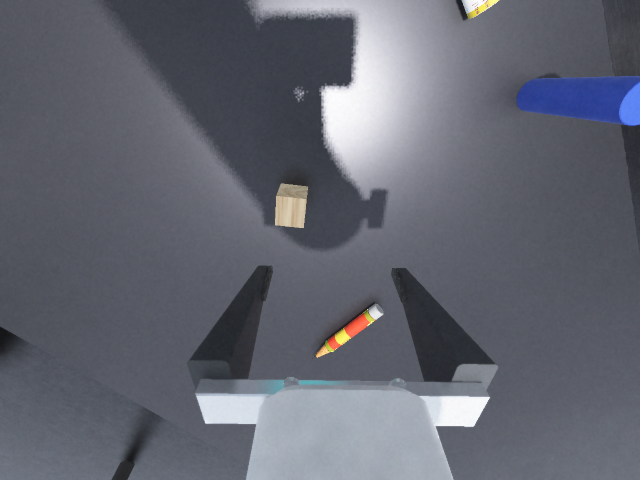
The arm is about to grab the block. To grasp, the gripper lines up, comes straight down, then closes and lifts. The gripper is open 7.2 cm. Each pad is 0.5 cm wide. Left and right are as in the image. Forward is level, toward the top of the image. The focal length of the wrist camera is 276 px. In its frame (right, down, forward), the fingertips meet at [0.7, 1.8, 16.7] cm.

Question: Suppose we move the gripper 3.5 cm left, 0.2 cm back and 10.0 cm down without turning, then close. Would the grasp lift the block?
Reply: Yes.

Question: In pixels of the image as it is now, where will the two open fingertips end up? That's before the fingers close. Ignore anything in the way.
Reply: [250, 207] and [328, 209]

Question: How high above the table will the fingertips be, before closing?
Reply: 1.5 cm
